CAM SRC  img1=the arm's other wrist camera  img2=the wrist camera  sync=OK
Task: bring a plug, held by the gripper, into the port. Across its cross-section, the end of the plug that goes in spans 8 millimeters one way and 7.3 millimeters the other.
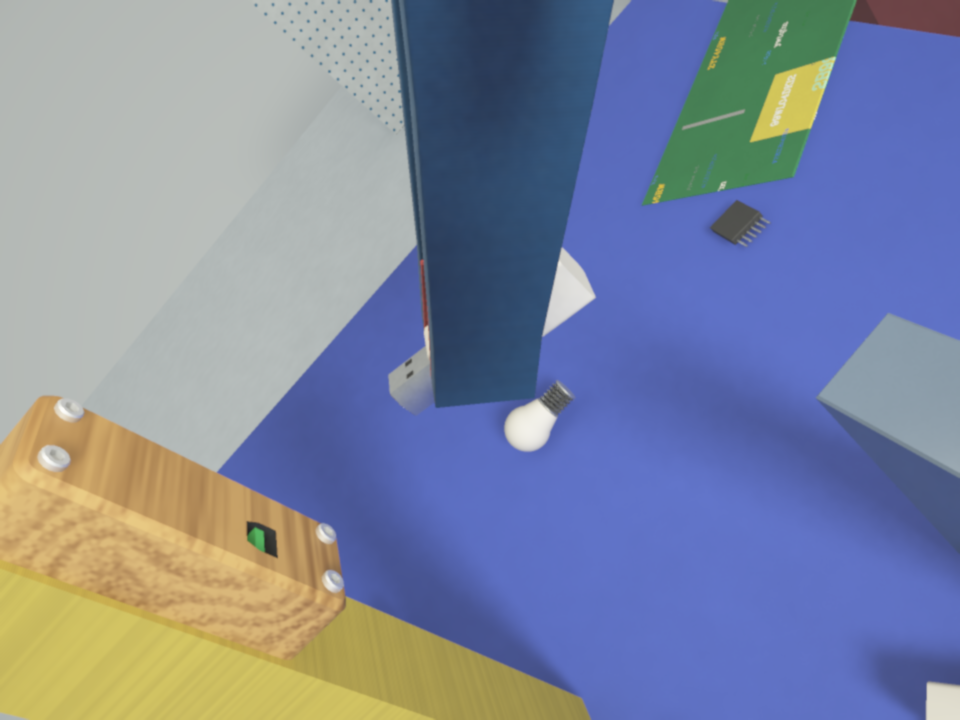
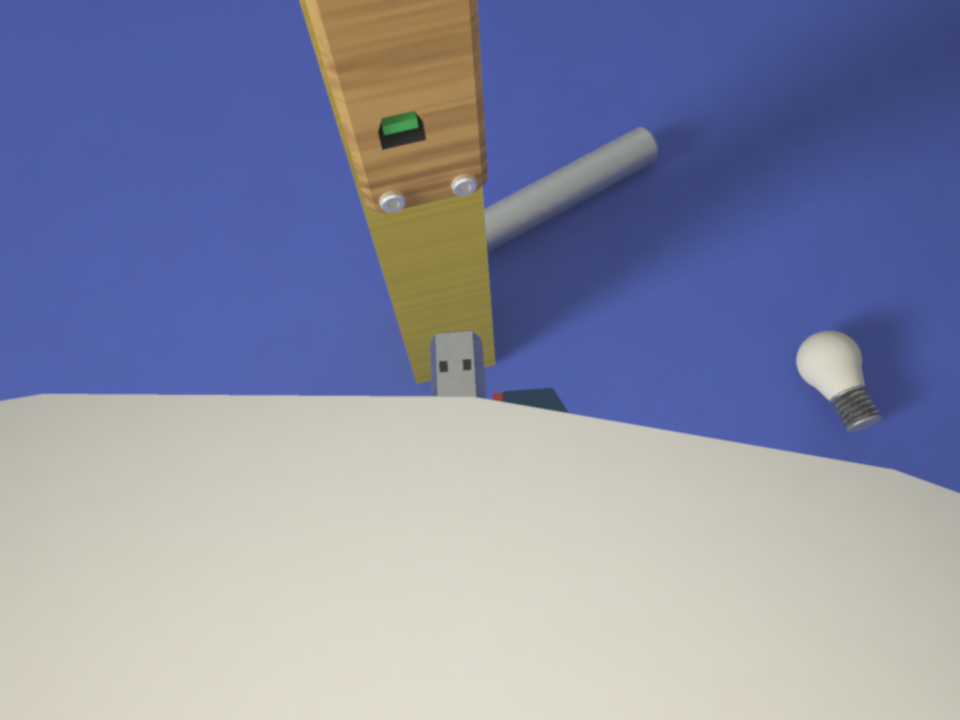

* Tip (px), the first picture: x=401, y=393
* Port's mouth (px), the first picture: x=262, y=537
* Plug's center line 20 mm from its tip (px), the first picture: x=476, y=336
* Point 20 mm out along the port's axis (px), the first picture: x=321, y=475
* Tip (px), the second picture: x=455, y=341
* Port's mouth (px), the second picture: x=401, y=130
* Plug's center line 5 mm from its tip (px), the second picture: x=457, y=370
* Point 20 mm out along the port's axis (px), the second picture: x=424, y=216
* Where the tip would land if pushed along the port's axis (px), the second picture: x=400, y=130
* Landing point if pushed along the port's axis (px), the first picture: x=262, y=538
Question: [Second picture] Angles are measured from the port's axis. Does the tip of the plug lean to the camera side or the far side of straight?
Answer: It leans to the camera side, by 2.5°.
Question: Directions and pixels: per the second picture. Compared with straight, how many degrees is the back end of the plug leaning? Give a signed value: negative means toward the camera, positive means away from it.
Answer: +2.5°
